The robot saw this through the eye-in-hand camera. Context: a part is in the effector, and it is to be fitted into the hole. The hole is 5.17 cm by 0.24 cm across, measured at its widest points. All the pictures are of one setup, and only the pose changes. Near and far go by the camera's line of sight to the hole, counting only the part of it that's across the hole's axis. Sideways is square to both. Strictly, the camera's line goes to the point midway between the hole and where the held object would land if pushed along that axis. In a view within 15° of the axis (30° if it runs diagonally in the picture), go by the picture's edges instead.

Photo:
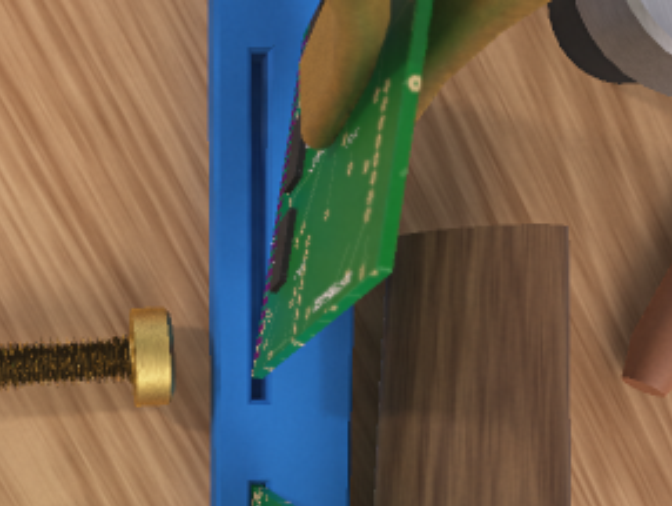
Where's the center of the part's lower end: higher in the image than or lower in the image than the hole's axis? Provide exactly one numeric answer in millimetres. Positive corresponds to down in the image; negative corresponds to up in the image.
-2.6
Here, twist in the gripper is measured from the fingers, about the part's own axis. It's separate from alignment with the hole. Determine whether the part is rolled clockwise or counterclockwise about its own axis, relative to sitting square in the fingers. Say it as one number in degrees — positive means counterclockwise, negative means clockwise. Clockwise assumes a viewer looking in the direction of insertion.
-10

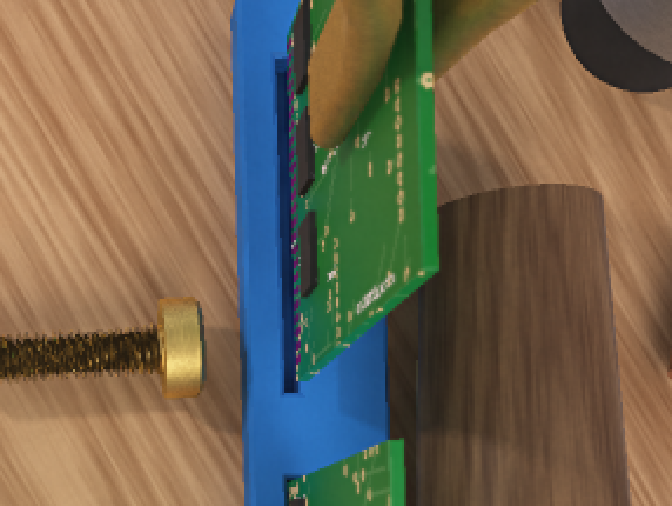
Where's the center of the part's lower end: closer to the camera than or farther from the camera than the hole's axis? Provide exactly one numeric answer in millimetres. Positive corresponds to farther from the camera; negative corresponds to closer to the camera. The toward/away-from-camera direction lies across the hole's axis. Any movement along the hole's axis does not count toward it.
0.0
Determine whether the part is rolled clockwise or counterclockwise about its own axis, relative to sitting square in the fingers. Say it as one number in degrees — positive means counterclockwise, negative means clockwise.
0

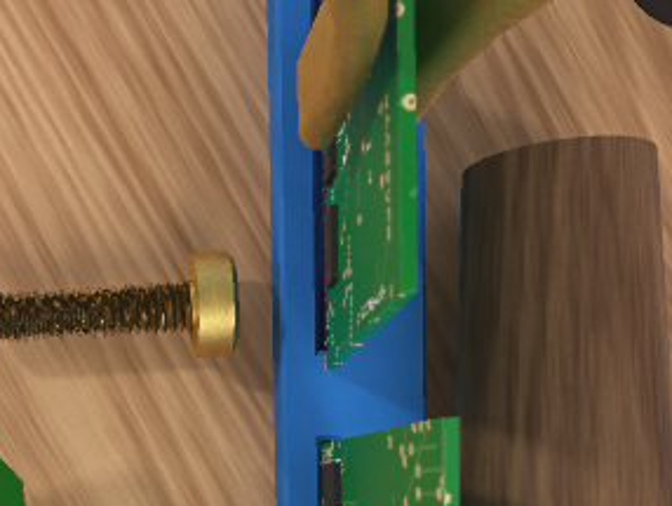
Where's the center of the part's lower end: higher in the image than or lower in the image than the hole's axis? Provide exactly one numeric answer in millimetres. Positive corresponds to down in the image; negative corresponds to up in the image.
3.3
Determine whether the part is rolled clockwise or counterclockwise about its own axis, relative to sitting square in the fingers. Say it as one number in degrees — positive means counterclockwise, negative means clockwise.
0

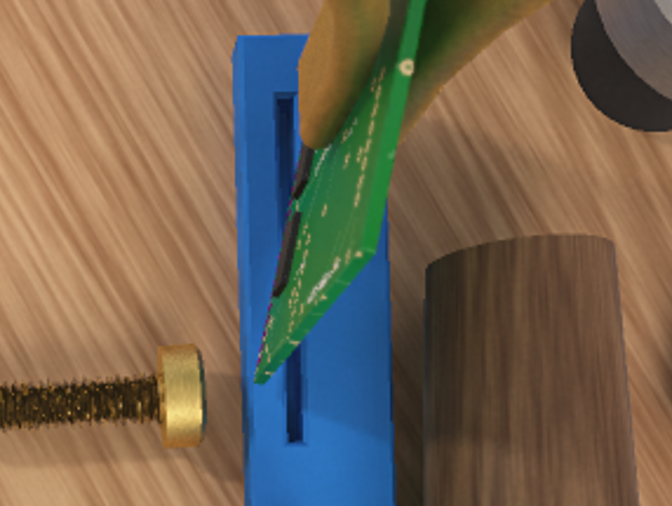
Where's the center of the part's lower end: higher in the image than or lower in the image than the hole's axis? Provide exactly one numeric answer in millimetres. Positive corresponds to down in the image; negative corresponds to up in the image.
-7.0
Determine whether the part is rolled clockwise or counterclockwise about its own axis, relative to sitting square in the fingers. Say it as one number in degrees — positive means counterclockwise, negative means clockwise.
-13

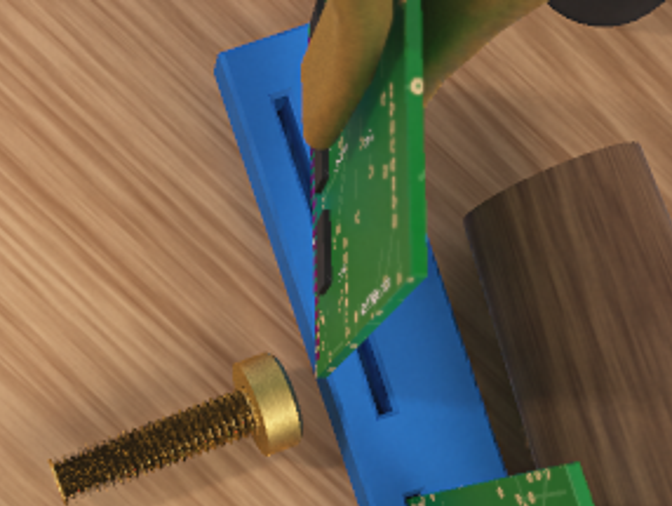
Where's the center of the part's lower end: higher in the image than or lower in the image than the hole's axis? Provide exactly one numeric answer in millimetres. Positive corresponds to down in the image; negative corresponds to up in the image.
-5.0
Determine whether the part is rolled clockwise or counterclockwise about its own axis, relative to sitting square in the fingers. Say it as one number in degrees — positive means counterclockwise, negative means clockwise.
0

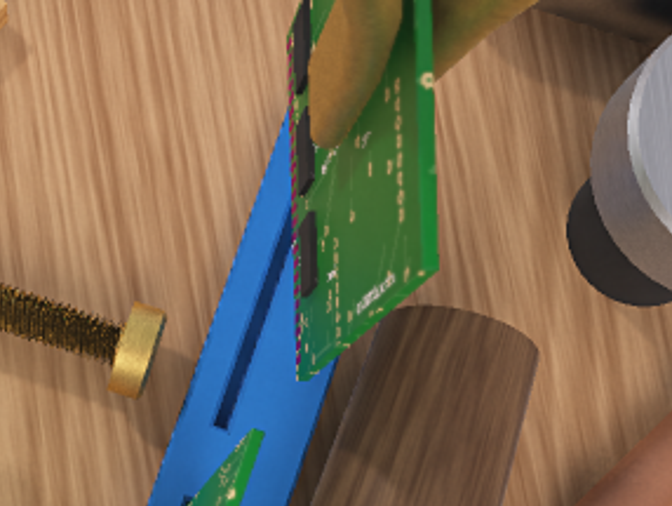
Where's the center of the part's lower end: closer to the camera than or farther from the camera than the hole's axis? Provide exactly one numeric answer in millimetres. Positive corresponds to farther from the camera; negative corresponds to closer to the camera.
2.7
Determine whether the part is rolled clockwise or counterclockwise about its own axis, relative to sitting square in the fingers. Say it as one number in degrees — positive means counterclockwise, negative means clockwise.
0

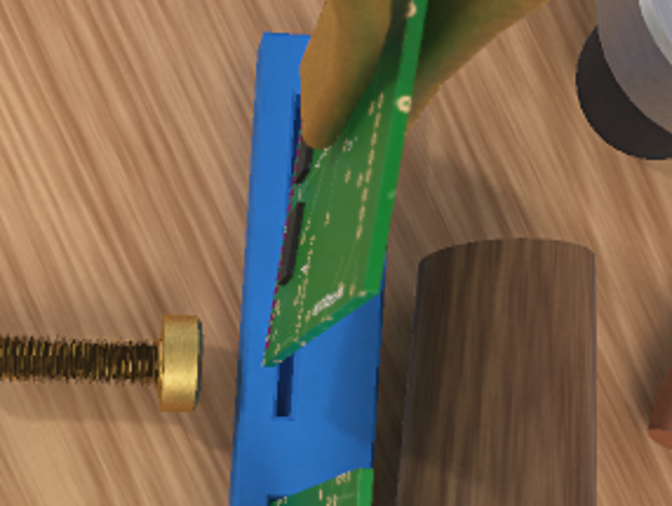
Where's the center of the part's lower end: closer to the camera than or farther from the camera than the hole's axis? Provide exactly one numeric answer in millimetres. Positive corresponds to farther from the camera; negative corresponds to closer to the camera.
3.2
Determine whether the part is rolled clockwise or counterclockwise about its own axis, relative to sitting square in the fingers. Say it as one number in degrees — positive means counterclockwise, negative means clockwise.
-10

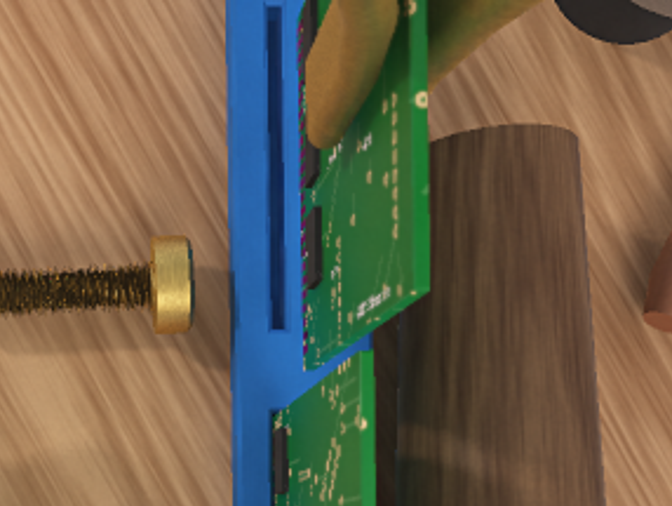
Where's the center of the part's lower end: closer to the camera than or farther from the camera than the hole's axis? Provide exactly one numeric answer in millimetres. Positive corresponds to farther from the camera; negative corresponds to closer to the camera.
-7.2
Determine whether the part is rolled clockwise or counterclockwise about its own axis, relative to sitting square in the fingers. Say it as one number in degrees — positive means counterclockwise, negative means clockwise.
0
